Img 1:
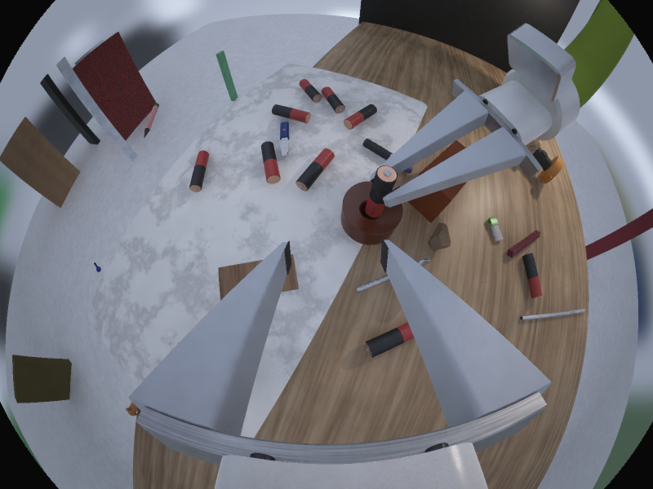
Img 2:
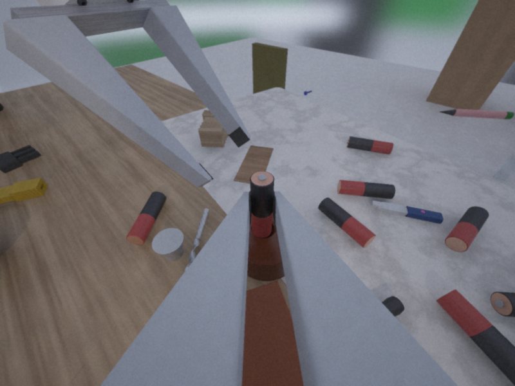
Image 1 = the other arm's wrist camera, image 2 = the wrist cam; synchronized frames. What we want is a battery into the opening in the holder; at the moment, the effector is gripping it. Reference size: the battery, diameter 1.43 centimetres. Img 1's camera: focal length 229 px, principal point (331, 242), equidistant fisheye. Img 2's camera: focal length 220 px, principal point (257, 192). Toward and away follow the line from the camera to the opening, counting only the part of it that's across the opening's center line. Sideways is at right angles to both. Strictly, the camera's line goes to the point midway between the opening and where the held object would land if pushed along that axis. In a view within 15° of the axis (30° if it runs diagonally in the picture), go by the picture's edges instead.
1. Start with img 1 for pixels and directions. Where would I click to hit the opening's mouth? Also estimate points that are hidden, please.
(370, 209)

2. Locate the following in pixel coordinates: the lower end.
(373, 210)

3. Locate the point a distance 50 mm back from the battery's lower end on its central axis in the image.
(387, 173)

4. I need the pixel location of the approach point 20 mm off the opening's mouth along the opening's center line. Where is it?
(375, 197)

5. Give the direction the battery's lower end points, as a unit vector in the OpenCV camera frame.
[-0.01, 0.34, 0.94]

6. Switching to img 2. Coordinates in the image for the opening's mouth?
(263, 227)

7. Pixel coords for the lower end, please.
(261, 230)

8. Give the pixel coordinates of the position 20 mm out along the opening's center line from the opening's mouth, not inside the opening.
(263, 210)

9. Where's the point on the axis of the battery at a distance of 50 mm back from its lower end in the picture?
(262, 178)

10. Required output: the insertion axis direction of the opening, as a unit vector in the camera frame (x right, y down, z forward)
[0.01, 0.71, 0.70]

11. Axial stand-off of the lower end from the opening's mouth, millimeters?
0 mm

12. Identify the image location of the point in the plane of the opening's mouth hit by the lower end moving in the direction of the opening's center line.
(261, 230)

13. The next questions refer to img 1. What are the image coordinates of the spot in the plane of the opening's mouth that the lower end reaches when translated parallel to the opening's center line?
(373, 210)

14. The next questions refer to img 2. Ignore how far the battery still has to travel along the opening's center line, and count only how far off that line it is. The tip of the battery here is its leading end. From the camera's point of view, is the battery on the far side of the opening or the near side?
The near side
